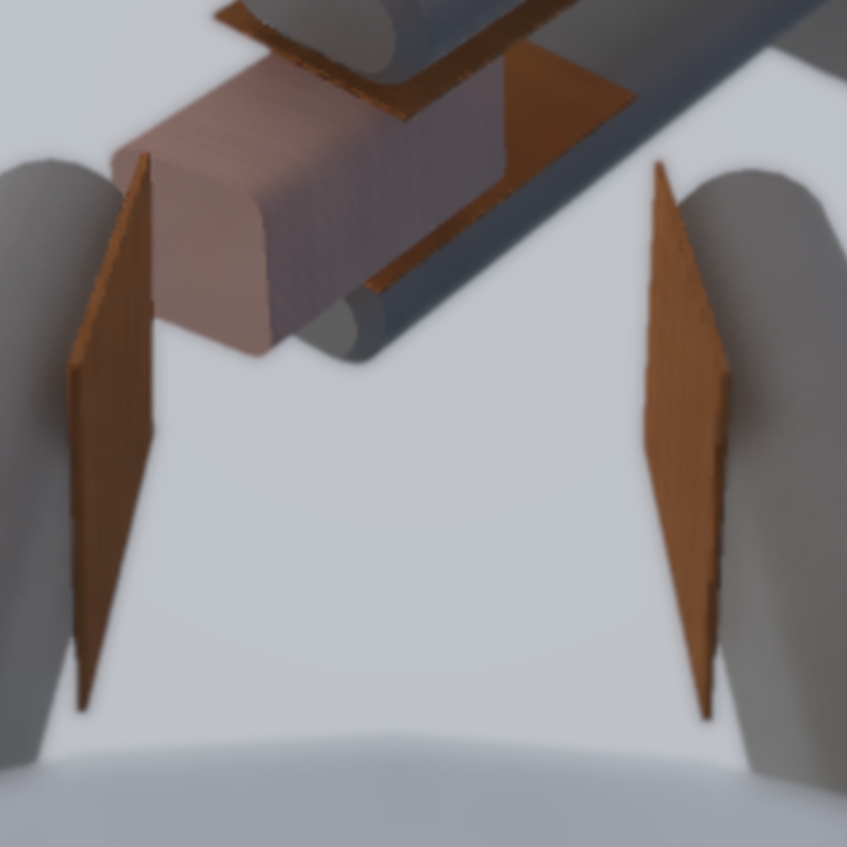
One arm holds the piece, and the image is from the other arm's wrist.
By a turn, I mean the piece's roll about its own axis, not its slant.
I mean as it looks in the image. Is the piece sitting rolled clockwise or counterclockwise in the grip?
Counterclockwise
